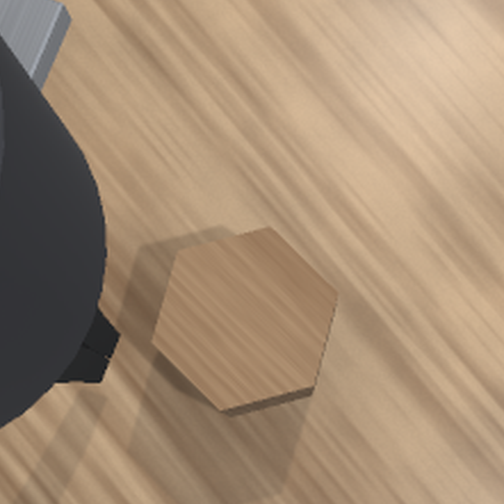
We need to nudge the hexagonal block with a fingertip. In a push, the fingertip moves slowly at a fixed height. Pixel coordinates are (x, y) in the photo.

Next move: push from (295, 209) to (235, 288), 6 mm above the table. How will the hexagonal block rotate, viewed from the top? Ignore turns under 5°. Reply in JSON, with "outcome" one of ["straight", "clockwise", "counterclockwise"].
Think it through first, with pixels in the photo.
In the photo, it goes mostly down.
The center of mass is at (249, 327). Projected to the push's height, it's at (251, 333).
The push's line passes left of the center of mass.
Pushing down, left of the center of mass, turns it counterclockwise.
Answer: {"outcome": "counterclockwise"}
